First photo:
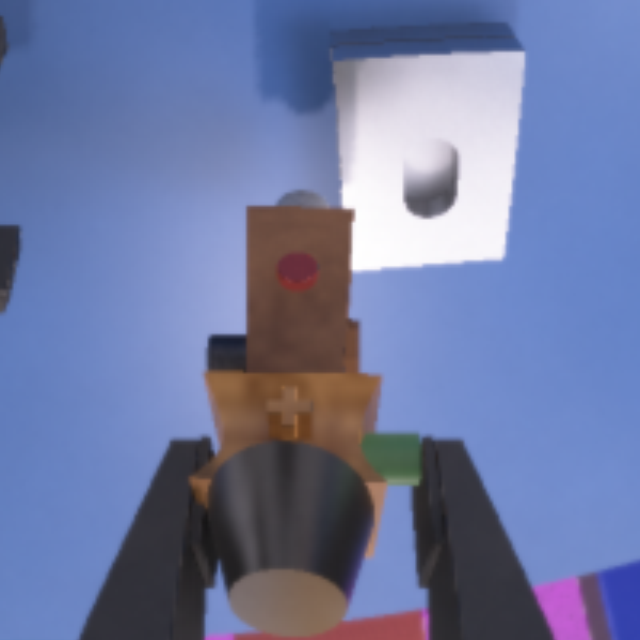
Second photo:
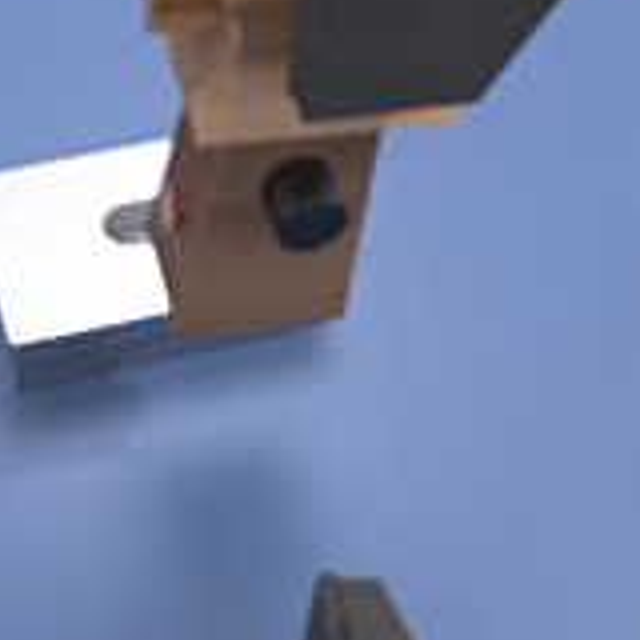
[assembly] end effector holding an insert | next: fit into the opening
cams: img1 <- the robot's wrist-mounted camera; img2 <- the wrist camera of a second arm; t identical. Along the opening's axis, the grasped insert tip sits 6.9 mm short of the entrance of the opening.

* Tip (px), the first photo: [302, 226]
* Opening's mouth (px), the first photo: [431, 180]
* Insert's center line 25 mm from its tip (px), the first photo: [297, 355]
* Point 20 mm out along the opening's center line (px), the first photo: [452, 262]
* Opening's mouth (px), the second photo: [160, 219]
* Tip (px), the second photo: [233, 303]
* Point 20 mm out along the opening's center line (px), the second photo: [164, 98]
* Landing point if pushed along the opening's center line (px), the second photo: [229, 341]
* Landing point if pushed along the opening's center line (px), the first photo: [301, 199]
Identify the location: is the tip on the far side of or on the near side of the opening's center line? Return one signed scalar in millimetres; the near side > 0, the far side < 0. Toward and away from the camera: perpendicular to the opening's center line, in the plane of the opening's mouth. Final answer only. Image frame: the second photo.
19.4
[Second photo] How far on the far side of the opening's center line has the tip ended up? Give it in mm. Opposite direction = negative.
-19.4
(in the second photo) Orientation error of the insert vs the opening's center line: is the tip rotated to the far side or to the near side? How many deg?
1.5° to the far side
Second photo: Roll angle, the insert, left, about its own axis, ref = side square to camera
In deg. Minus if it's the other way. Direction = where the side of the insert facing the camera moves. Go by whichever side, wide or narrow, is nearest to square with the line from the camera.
-26.0
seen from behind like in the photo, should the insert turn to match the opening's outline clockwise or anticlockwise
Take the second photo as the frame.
anticlockwise
